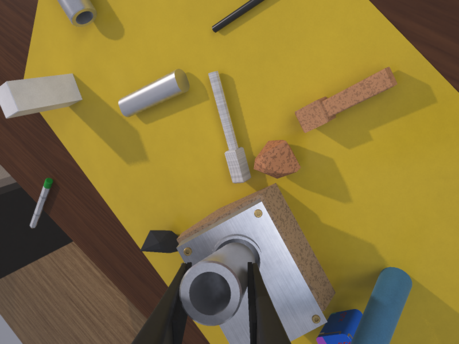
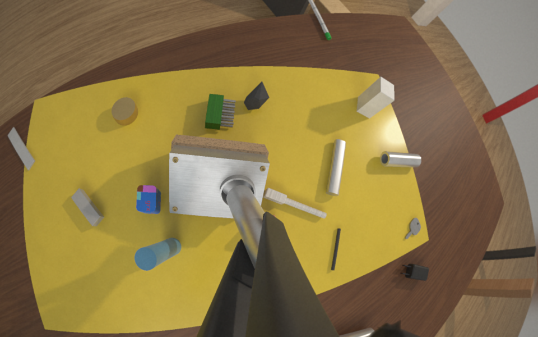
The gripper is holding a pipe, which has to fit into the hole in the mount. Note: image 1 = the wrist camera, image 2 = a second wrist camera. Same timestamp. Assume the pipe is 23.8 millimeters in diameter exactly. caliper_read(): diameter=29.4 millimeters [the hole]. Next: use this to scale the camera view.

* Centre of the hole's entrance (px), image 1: x=236, y=262
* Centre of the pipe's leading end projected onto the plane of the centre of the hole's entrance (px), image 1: x=235, y=260
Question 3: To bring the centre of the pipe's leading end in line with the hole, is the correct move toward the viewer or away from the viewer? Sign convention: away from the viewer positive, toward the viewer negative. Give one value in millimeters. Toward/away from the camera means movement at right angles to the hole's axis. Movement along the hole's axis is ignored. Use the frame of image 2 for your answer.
-0.4
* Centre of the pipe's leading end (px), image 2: x=239, y=197
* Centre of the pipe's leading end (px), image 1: x=235, y=262
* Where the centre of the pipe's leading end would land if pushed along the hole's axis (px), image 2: x=239, y=194
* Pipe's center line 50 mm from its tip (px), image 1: x=222, y=277
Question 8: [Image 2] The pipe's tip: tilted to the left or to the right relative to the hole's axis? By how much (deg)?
Left, 10.0°
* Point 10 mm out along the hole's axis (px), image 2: x=238, y=200
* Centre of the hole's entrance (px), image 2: x=237, y=194
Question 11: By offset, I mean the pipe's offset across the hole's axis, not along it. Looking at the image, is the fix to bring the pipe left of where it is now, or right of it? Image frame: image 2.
The fix is to bring it left.
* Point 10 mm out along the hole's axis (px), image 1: x=236, y=267
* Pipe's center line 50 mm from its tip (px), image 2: x=257, y=232
